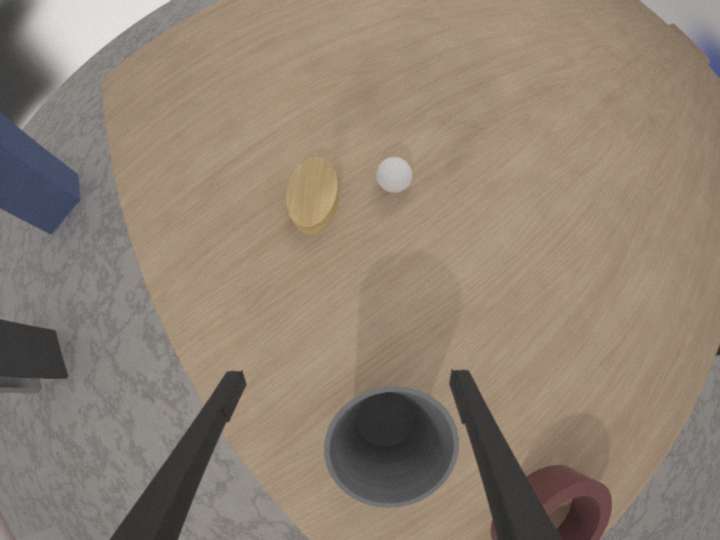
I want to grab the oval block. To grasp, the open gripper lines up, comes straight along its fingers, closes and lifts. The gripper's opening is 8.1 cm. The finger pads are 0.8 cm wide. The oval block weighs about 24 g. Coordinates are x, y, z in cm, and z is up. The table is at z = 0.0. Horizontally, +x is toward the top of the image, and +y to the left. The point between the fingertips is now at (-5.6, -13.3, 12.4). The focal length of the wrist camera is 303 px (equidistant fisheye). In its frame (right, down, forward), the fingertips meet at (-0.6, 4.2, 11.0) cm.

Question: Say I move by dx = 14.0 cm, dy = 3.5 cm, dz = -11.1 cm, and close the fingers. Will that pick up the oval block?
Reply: Yes.

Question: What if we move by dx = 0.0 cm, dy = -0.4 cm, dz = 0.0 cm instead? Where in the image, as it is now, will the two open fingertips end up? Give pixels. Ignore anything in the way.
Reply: (254, 378) and (460, 375)

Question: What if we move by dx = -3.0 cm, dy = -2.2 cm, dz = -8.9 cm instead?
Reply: (328, 411) and (448, 407)
